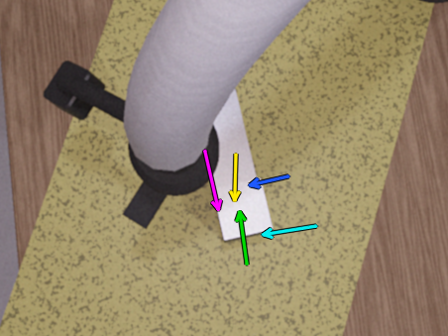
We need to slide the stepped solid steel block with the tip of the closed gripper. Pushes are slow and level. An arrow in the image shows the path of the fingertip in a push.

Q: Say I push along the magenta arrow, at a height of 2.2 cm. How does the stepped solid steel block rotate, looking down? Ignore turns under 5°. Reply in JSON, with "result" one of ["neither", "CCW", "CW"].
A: {"result": "CCW"}
